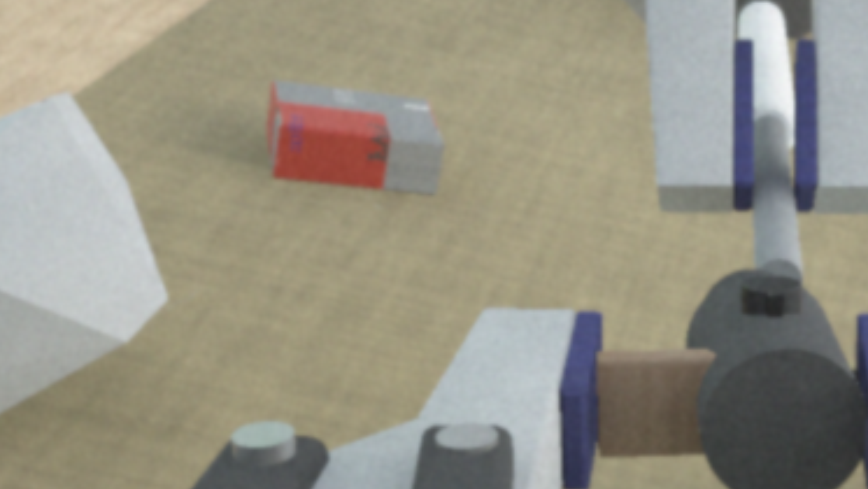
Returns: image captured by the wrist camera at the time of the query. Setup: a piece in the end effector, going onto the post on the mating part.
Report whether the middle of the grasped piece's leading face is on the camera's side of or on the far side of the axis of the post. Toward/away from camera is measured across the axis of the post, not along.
Far side

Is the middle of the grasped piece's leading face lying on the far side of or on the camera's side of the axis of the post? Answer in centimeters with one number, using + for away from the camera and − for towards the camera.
0.21

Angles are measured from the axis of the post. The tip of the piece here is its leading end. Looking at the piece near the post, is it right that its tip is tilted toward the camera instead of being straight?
No

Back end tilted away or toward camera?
toward

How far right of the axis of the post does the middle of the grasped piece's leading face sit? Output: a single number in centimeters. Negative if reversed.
-0.33

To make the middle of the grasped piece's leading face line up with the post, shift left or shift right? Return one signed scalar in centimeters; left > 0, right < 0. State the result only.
-0.33

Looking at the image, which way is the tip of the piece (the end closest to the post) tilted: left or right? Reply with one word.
left

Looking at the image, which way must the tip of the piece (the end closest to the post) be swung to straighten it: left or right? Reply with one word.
right
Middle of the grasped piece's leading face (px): x=749, y=315
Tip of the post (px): x=779, y=281
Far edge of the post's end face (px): x=780, y=304
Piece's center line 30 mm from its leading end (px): x=780, y=413
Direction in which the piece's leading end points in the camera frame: [-0.10, -0.32, 0.94]
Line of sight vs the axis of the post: 20 degrees
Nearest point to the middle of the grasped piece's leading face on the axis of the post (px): x=780, y=295
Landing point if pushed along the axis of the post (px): x=749, y=301
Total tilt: 6 degrees
